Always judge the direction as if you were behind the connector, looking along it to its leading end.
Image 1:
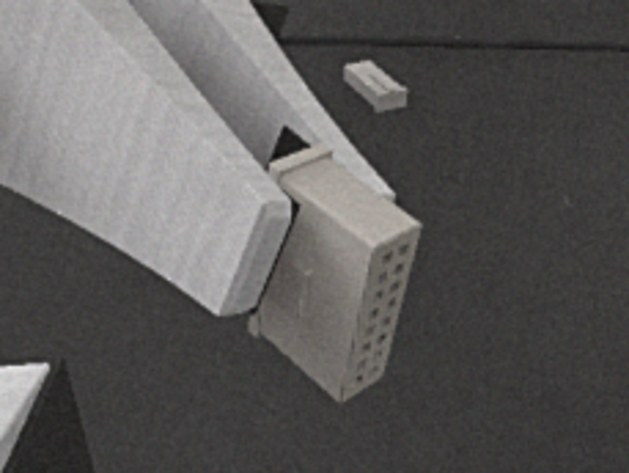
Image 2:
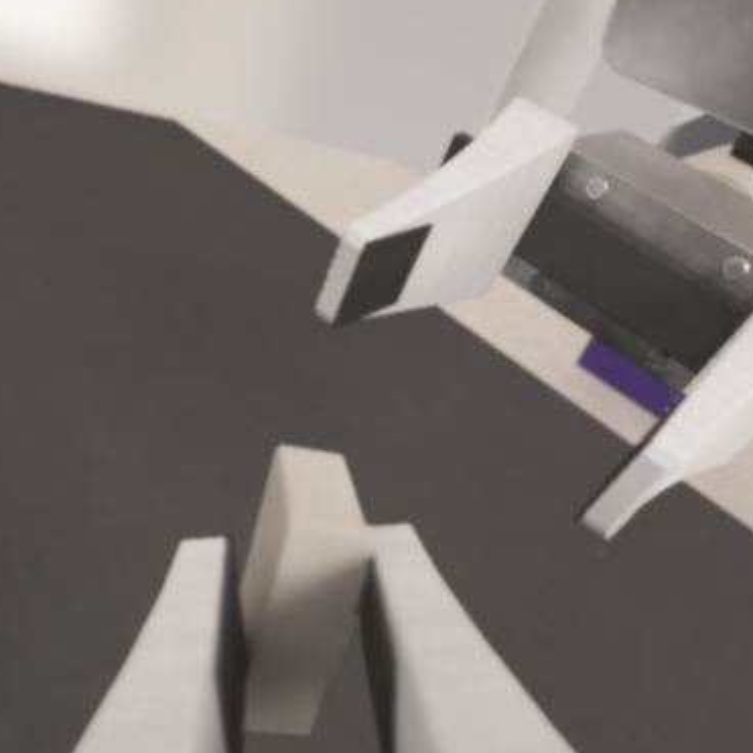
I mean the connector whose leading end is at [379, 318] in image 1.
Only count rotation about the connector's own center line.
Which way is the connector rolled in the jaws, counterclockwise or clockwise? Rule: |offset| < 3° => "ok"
clockwise

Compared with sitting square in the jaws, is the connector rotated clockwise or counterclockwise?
clockwise
